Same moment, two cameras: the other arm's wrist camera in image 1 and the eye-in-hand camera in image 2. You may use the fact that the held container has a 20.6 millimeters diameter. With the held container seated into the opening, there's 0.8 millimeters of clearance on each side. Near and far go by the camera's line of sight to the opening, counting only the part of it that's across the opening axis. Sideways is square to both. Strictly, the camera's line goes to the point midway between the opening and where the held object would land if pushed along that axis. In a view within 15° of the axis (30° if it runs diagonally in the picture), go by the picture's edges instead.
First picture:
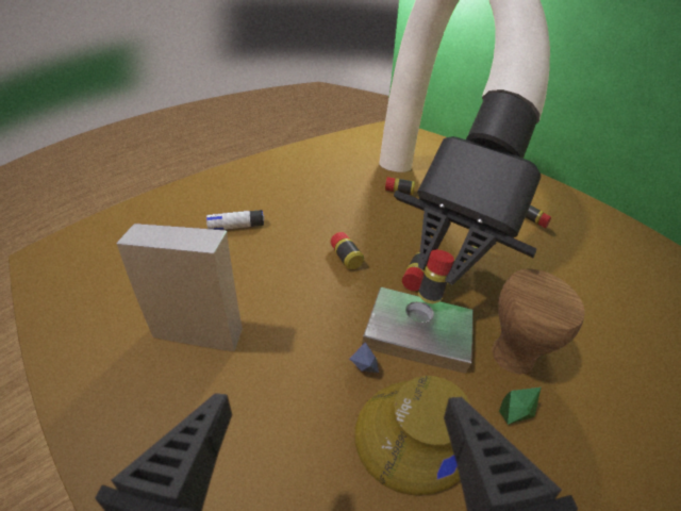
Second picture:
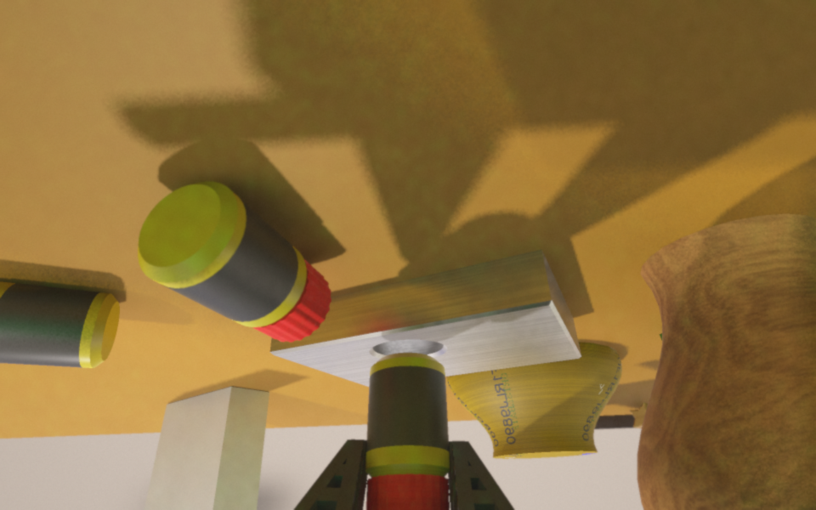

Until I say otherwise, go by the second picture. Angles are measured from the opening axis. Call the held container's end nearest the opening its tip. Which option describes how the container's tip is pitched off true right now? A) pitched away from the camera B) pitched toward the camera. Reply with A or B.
A

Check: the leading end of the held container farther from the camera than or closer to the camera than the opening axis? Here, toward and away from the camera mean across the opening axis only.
Closer

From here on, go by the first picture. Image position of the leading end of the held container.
[429, 297]

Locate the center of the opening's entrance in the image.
[419, 311]

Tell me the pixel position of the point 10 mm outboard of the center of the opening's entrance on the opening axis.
[422, 303]

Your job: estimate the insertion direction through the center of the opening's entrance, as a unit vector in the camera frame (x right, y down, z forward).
[-0.07, 0.79, 0.60]

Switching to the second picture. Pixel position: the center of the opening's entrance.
[408, 351]

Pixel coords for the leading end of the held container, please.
[407, 363]

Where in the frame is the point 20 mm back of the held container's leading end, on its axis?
[407, 440]

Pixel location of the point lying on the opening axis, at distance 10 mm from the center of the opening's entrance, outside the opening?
[409, 384]

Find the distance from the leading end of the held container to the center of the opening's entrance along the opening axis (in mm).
7

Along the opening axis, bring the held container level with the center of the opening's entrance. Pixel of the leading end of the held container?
[406, 338]

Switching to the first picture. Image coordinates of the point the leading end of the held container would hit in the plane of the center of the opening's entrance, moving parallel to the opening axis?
[427, 303]

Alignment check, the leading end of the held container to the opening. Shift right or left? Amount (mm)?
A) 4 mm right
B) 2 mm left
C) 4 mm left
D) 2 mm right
C

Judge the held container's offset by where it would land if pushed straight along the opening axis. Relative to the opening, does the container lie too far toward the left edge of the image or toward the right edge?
It lies too far toward the right edge.

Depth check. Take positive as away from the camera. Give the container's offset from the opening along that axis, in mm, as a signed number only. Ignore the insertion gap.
+12

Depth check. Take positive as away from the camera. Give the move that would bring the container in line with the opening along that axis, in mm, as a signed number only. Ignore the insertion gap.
-12
